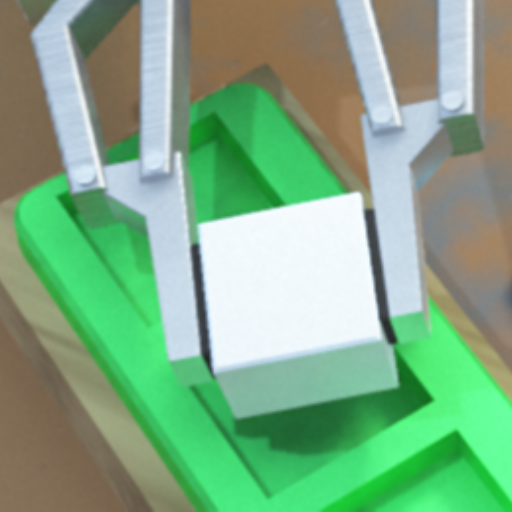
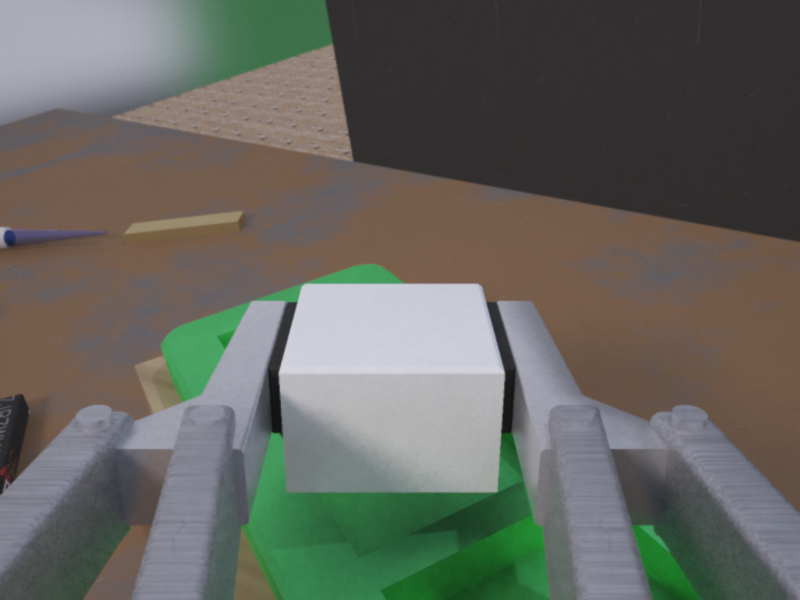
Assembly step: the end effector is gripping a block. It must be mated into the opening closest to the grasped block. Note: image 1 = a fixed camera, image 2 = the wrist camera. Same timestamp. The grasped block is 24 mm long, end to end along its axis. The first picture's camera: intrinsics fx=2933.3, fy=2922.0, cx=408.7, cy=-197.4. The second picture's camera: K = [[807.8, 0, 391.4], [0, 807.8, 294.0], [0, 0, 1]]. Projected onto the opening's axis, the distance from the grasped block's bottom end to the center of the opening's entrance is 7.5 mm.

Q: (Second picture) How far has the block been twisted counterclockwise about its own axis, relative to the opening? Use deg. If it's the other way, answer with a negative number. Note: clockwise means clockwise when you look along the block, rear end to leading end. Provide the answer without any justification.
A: -26

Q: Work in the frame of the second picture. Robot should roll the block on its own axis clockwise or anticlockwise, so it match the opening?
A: anticlockwise

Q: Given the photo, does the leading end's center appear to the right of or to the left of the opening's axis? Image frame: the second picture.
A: left

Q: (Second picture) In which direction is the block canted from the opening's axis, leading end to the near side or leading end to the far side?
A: near side

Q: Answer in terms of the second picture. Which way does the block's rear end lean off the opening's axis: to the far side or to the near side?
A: far side

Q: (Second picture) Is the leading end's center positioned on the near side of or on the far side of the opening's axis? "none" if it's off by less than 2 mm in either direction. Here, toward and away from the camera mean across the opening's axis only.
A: near side

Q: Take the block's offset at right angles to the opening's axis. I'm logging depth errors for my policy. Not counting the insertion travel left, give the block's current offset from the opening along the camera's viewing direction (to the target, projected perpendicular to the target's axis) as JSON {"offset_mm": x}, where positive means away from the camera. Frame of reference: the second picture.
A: {"offset_mm": -6}

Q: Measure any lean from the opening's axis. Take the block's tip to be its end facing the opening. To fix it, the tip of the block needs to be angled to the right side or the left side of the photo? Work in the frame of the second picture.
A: It needs to be angled to the right side.

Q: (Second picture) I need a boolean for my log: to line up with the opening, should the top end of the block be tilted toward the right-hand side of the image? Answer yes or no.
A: no

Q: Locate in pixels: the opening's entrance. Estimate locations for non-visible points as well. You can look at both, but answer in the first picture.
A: [300, 377]

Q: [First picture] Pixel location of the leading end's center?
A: [308, 330]

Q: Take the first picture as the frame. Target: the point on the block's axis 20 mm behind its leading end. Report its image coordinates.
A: [290, 287]

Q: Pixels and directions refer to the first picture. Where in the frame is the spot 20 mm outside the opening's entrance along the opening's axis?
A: [294, 326]

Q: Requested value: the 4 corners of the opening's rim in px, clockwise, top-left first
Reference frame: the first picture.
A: [166, 355], [330, 263], [435, 400], [267, 499]

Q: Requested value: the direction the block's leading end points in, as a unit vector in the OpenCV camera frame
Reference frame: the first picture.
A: [0.16, 0.59, 0.79]

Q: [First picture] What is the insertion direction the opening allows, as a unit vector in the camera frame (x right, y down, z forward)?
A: [0.03, 0.67, 0.74]

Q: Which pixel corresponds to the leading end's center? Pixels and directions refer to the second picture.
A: [391, 437]

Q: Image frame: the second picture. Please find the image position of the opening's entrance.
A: [411, 445]

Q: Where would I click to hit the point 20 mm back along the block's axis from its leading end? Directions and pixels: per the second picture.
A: [391, 339]

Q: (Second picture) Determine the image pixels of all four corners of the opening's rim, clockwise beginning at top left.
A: [278, 432], [450, 362], [563, 460], [359, 558]

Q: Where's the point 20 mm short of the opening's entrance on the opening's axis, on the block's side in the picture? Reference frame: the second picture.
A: [397, 359]

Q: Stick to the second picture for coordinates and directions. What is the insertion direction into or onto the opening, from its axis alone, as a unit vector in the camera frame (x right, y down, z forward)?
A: [0.14, 0.88, 0.46]

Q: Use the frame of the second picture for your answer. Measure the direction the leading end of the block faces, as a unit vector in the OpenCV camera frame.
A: [0.00, 0.92, 0.39]

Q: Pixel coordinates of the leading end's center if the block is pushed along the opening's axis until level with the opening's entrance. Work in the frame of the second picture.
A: [397, 469]

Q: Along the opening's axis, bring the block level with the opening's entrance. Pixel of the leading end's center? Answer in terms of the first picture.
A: [310, 349]

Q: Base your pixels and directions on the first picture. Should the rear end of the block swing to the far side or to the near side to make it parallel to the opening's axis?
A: far side

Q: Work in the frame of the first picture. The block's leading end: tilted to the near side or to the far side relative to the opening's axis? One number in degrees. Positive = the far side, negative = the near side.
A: +5

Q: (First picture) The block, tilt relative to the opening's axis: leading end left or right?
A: right

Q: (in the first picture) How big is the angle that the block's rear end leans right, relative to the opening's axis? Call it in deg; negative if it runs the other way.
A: -8
